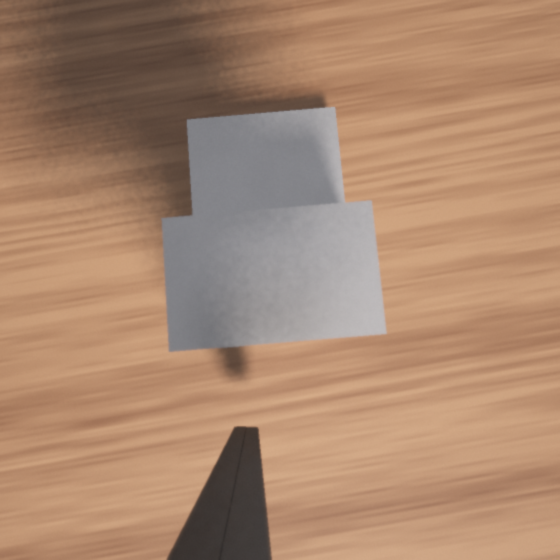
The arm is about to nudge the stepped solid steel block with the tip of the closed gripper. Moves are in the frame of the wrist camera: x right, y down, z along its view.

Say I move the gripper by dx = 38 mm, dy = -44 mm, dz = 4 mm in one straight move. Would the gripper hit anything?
Yes.

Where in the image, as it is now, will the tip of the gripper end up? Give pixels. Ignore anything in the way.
(373, 281)

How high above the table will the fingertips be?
16 mm

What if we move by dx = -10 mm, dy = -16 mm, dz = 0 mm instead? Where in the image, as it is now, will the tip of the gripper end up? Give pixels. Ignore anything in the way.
(212, 379)

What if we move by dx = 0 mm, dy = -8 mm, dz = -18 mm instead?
(240, 428)

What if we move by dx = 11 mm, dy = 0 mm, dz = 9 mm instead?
(283, 423)

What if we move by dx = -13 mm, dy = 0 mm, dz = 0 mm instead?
(202, 434)
